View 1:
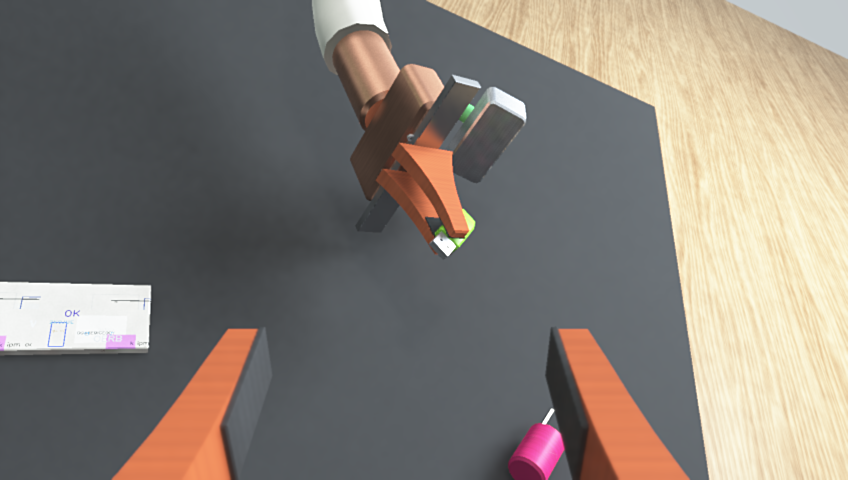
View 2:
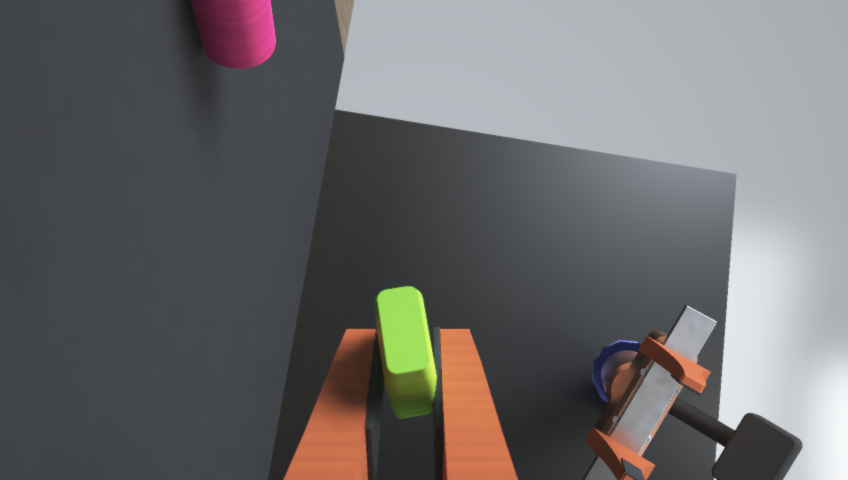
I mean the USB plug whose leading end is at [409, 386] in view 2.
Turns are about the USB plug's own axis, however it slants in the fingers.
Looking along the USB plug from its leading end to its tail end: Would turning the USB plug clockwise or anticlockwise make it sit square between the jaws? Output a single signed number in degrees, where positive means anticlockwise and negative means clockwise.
10

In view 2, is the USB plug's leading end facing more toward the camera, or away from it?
away
